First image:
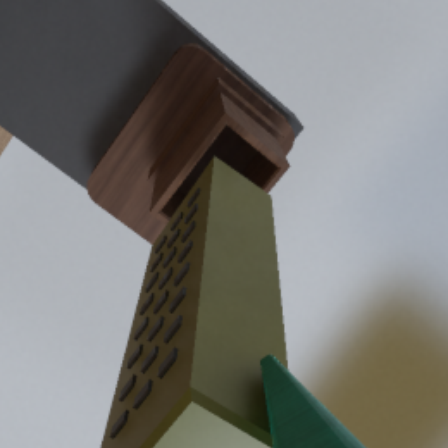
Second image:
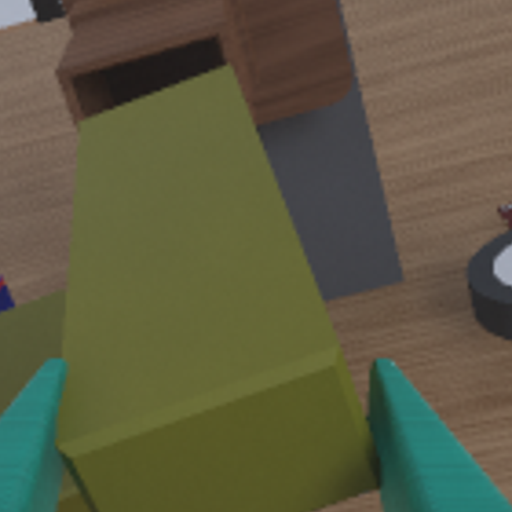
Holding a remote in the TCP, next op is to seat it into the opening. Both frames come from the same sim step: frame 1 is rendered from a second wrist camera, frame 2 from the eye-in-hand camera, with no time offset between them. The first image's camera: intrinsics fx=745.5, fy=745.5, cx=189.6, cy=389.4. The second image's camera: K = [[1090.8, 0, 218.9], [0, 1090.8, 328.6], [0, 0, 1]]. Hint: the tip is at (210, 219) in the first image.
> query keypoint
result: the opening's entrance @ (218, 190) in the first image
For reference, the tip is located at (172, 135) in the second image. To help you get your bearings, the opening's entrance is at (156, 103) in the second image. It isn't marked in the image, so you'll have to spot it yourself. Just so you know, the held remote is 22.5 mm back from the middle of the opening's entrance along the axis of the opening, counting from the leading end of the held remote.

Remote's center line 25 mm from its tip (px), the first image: (207, 254)
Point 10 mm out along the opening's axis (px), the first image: (219, 198)
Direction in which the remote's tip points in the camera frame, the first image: [0.06, -0.55, 0.83]
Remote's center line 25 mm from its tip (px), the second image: (178, 177)
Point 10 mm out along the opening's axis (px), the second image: (154, 118)
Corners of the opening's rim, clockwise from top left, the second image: (69, 79), (216, 37), (242, 127), (100, 166)
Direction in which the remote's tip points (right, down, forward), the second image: [-0.09, -0.47, 0.88]
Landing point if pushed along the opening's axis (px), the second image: (175, 101)
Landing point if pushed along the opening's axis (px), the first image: (208, 199)
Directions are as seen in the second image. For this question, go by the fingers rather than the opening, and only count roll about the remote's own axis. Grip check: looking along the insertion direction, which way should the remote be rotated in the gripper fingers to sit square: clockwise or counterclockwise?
Clockwise
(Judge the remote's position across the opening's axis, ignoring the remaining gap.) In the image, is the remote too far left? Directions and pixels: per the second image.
No
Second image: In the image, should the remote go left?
Yes
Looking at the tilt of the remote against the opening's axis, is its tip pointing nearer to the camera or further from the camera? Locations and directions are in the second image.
Further
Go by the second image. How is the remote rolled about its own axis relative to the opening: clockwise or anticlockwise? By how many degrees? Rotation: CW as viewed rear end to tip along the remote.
4 deg anticlockwise
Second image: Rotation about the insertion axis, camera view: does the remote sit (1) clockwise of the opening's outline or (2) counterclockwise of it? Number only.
2
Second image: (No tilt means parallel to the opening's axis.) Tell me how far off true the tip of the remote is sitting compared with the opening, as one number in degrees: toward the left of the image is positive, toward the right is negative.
5°
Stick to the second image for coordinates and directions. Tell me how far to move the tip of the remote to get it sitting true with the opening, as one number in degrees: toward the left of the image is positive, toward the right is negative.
-5°
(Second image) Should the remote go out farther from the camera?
Yes
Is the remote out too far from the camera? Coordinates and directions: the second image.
No
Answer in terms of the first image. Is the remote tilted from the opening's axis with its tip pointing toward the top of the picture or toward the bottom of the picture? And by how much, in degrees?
4 deg up
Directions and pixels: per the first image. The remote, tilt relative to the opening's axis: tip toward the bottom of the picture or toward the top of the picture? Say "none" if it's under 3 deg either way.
Up
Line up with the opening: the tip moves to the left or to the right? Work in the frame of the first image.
Right
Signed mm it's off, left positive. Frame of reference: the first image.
3.2 mm
